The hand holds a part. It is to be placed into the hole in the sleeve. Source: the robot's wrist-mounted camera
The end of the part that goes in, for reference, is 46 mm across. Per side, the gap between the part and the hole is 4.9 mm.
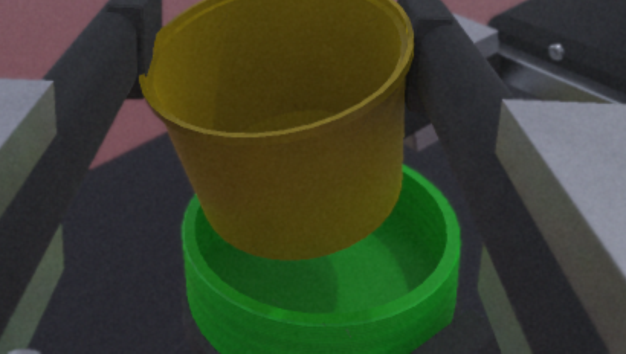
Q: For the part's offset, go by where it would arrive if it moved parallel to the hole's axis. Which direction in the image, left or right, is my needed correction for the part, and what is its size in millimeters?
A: Right, 4.2 mm
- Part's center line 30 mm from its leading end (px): (279, 71)
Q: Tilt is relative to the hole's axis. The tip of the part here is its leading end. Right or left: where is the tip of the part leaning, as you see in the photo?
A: right
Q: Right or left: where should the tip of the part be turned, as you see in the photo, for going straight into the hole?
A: left
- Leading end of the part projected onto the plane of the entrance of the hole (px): (300, 202)
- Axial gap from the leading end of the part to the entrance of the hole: 0.0070 m
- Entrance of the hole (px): (318, 218)
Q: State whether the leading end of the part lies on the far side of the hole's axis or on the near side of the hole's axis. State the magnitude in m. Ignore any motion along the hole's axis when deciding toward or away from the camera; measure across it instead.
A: Far side, 0.0055 m
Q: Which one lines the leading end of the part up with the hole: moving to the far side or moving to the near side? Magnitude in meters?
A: Near side, 0.0055 m
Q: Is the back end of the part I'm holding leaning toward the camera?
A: Yes.
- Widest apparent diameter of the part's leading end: 202 px
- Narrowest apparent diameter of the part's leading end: 146 px
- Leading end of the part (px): (300, 176)
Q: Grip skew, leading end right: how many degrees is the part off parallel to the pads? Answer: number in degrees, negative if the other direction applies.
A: 11
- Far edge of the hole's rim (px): (316, 149)
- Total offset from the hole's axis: 0.0069 m
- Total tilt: 12°
